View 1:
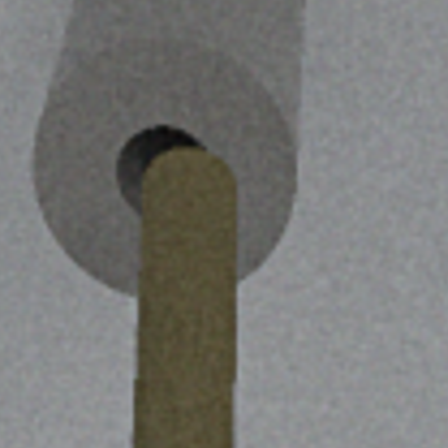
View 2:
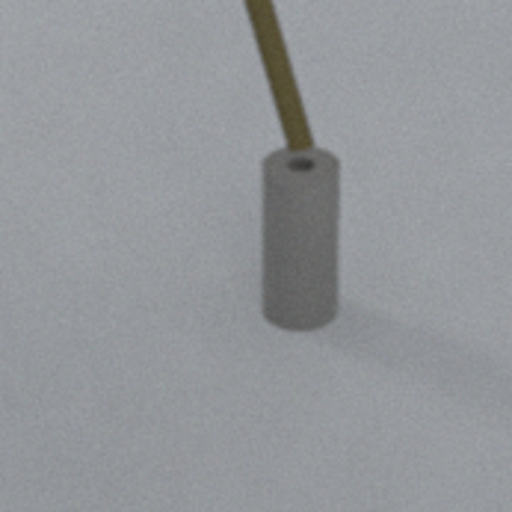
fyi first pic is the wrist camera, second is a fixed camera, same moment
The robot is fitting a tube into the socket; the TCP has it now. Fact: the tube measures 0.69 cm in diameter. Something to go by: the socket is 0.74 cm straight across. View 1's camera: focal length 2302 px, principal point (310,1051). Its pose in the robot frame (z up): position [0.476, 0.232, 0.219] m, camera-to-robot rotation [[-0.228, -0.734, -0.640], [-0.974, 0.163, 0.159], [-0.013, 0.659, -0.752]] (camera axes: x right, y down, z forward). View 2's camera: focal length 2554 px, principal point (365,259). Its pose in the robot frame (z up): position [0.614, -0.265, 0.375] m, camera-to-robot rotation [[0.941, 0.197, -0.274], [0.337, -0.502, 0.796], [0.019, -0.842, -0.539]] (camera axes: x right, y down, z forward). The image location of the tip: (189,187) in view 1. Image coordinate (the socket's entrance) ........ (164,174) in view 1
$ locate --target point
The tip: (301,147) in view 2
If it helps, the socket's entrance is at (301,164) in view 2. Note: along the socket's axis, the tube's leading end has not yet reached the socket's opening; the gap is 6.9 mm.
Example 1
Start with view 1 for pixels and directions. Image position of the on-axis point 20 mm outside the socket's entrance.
(147,282)
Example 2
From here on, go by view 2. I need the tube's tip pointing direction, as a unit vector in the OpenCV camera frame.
[0.26, 0.89, 0.39]
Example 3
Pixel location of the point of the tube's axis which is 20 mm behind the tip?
(280,74)
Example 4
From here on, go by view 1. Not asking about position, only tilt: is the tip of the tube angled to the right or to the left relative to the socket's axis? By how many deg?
4.6 deg left
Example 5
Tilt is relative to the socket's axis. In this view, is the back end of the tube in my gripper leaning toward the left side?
No
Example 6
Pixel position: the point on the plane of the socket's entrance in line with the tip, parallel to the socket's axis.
(194,153)
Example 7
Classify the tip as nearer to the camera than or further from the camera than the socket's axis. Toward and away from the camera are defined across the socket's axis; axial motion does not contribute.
nearer
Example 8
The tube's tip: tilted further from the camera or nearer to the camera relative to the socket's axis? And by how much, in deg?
17.7 deg nearer
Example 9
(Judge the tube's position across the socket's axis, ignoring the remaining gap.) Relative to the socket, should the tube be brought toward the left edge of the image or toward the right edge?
It should be brought toward the left edge.
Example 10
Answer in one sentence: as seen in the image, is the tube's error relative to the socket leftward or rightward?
Its error is rightward.
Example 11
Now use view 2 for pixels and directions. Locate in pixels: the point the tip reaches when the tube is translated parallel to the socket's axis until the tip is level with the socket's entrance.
(301,170)
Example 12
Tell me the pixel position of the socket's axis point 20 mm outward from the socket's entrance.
(301,96)
